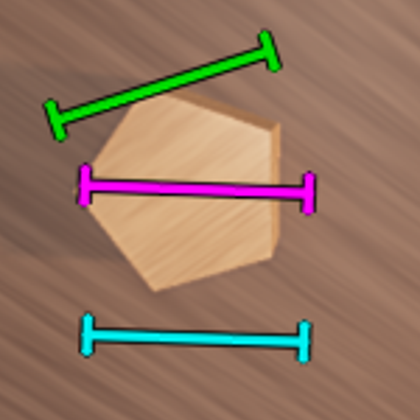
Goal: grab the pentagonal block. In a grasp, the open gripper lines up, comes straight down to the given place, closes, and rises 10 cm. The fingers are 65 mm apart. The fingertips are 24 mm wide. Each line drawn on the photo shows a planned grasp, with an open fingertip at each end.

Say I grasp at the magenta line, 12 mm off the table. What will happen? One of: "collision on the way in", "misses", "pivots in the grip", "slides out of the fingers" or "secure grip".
secure grip
